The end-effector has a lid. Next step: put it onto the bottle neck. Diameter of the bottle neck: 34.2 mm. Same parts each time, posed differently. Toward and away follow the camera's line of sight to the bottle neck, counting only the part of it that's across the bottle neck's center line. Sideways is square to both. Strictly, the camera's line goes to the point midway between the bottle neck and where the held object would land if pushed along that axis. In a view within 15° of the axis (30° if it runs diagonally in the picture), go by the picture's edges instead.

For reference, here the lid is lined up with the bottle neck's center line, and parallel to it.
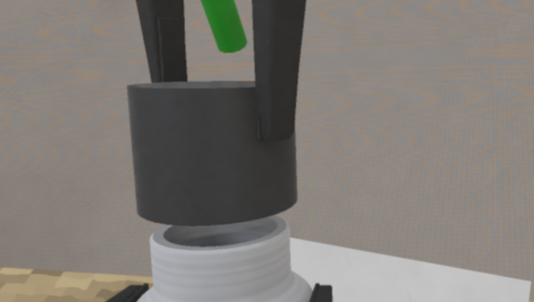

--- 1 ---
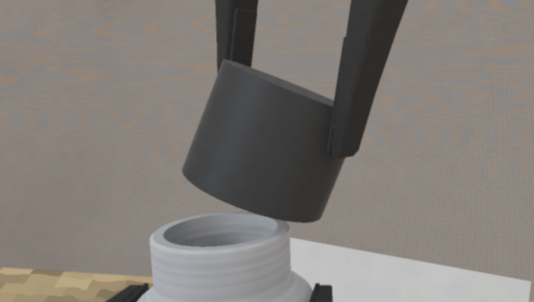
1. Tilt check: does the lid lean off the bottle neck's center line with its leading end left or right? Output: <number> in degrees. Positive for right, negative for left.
-23
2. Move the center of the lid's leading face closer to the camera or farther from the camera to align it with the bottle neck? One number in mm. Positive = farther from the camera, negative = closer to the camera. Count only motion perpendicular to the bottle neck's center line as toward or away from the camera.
-6.5
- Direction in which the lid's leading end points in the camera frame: [-0.38, 0.92, 0.08]

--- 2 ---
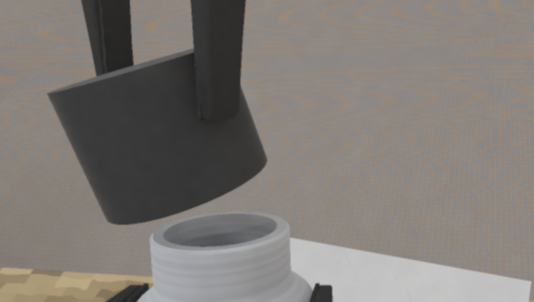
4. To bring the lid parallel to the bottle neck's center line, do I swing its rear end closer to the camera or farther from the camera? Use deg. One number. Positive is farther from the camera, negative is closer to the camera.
2
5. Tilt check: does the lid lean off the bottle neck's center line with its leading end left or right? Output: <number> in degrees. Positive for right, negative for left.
17
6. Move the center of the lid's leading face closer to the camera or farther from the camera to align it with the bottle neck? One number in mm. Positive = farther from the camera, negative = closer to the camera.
4.0
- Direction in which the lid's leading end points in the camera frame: [0.26, 0.92, 0.29]

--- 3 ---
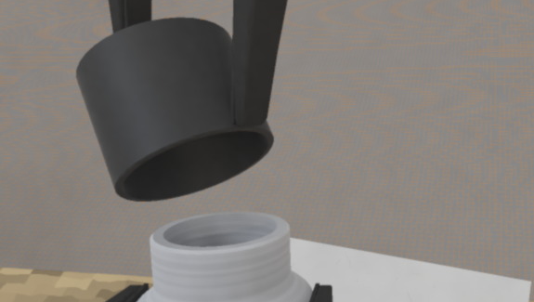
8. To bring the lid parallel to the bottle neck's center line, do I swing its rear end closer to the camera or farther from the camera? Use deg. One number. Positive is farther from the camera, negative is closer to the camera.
-31
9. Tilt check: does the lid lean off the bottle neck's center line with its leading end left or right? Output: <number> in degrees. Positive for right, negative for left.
16
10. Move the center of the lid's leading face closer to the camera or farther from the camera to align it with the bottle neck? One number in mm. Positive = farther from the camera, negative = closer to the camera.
1.7
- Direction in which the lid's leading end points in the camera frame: [0.43, 0.88, -0.23]

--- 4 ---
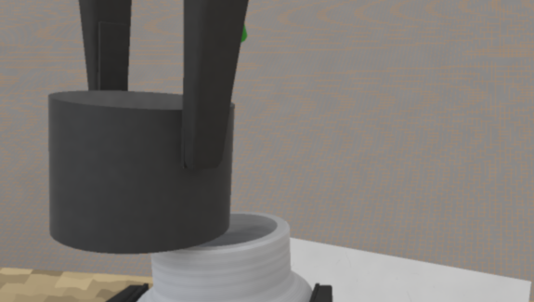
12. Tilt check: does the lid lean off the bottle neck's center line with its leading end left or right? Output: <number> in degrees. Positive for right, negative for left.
-5
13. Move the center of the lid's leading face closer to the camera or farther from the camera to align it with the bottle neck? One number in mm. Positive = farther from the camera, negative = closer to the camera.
3.2
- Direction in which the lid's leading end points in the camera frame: [-0.09, 0.98, 0.16]

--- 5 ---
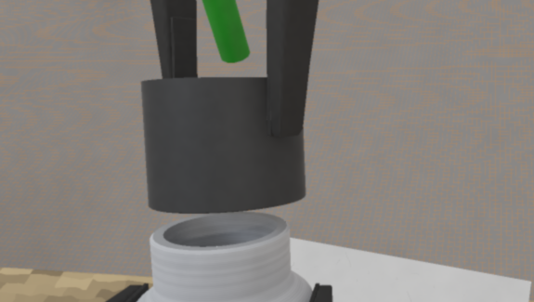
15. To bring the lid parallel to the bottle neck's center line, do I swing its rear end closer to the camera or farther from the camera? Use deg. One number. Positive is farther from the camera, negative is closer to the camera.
-5
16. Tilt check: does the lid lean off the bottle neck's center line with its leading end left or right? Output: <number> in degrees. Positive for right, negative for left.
0
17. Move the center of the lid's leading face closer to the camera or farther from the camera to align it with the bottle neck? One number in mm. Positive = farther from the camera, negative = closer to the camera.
-1.4
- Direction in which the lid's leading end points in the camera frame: [0.02, 1.00, 0.08]

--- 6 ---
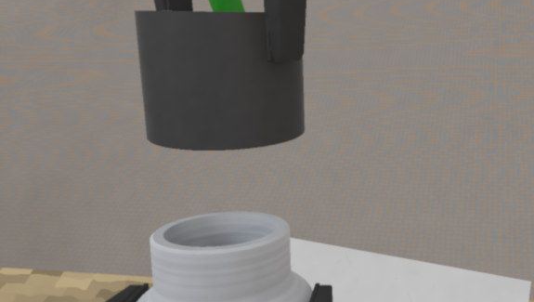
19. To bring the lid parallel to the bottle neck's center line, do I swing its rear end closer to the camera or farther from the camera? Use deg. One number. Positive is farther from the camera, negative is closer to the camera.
4
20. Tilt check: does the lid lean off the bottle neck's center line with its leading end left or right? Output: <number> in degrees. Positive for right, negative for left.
1
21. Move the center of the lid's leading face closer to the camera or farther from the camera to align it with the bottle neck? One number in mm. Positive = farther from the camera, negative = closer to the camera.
-3.8
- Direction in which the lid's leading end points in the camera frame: [-0.01, 0.97, 0.24]

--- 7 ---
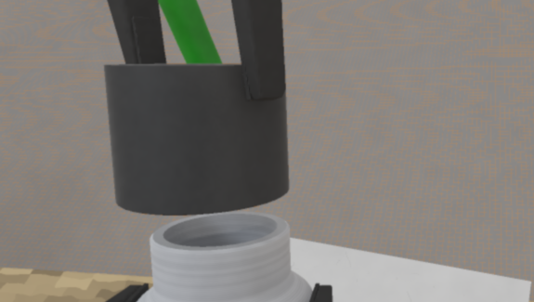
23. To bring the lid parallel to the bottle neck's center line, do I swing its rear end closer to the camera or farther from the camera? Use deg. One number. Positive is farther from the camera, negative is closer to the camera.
0
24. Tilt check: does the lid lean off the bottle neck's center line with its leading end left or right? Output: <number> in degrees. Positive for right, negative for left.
0
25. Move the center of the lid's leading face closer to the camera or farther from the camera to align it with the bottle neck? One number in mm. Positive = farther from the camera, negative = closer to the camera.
8.1
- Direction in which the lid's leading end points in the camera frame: [0.00, 0.99, 0.16]
